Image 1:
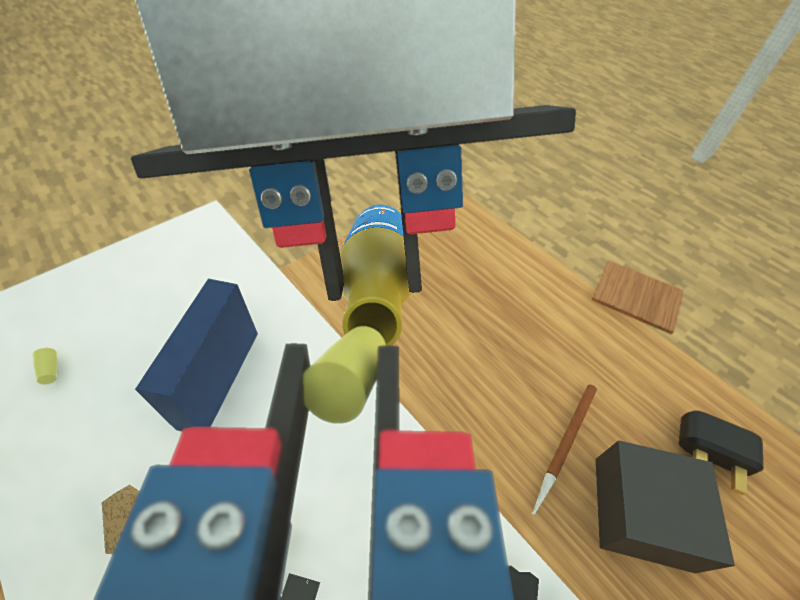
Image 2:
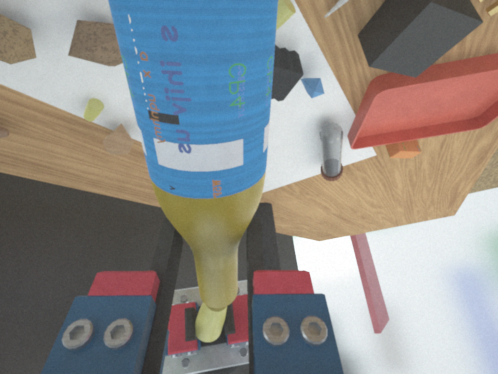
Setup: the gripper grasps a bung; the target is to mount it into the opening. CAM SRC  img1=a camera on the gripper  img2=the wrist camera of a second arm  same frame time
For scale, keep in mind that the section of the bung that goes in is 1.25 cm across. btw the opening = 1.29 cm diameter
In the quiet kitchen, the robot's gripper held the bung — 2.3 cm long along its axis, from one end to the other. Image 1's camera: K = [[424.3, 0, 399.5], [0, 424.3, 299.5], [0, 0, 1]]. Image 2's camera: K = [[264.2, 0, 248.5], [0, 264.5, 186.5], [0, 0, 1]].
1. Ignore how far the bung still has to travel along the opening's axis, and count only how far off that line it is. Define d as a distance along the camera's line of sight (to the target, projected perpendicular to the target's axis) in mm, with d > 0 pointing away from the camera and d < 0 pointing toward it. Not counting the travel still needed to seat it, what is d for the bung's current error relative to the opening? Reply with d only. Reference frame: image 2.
1.5
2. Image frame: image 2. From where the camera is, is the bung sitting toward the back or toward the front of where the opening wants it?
back
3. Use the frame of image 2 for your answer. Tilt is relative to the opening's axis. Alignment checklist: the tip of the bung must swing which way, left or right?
left
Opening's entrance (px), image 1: [372, 325]
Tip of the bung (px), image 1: [365, 345]
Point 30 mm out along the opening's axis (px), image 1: [366, 384]
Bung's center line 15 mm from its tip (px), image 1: [345, 375]
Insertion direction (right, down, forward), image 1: [-0.03, -0.32, 0.95]
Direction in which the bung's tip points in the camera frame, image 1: [0.21, -0.30, 0.93]
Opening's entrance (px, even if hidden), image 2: [218, 290]
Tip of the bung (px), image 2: [216, 300]
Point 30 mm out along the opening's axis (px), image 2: [221, 327]
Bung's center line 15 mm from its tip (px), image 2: [210, 319]
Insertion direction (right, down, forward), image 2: [0.02, -0.81, -0.58]
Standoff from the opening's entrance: 0.0094 m
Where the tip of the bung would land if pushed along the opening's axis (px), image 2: [215, 288]
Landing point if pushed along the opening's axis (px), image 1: [367, 330]
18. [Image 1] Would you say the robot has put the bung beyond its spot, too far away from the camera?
Yes
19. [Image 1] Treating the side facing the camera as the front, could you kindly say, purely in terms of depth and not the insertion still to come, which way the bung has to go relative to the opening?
Toward the front
